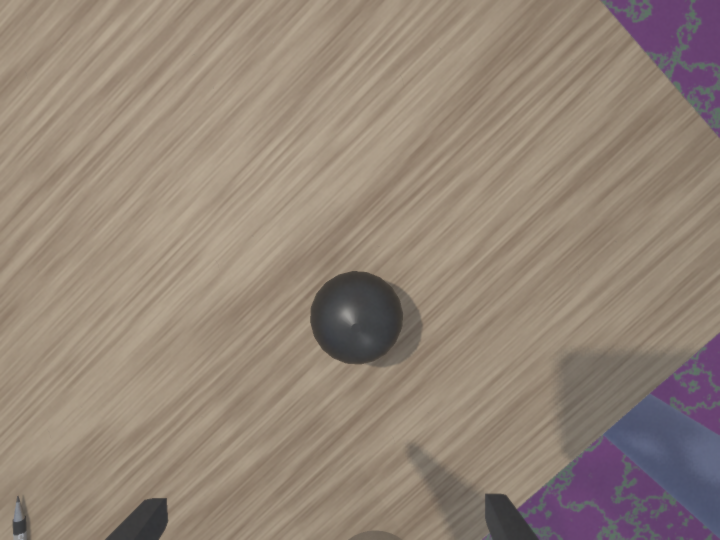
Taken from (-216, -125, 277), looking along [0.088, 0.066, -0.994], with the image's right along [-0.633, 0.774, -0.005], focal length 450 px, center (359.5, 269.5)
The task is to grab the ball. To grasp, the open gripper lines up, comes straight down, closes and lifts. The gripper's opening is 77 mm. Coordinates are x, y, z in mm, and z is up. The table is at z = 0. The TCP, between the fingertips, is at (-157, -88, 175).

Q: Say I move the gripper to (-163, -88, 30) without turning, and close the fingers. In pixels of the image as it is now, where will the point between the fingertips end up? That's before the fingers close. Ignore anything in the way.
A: (353, 335)

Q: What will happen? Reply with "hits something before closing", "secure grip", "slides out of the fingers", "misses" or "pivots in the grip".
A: secure grip

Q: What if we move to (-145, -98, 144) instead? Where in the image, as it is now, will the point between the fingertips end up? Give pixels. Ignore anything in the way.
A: (285, 452)
